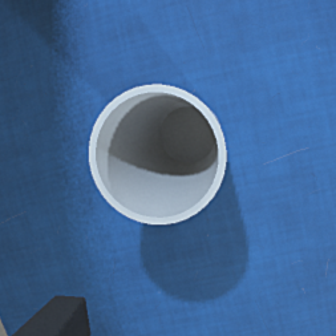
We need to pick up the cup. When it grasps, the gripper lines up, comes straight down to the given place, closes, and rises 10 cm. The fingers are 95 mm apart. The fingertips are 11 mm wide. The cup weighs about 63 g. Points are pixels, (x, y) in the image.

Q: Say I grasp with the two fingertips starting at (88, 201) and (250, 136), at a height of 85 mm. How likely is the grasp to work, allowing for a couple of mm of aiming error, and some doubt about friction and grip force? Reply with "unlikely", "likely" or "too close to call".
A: likely
